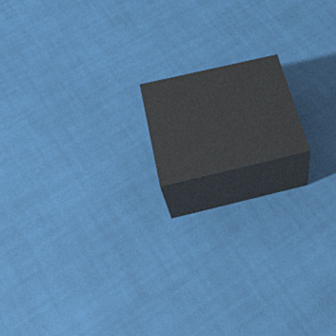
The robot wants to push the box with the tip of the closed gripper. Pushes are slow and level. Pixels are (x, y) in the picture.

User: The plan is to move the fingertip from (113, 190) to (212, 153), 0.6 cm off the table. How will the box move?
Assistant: It slides along with almost no turn.
